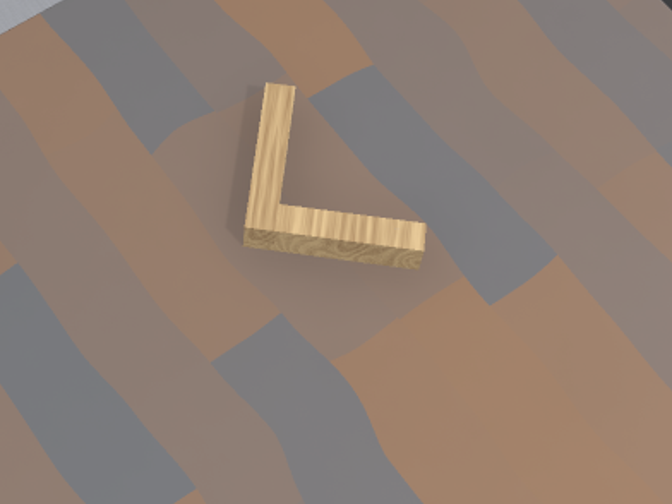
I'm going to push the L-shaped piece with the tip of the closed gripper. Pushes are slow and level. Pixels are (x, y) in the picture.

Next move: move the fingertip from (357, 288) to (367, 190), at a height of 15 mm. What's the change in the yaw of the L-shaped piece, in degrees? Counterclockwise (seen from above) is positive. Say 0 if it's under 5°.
37

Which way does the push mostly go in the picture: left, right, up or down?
up
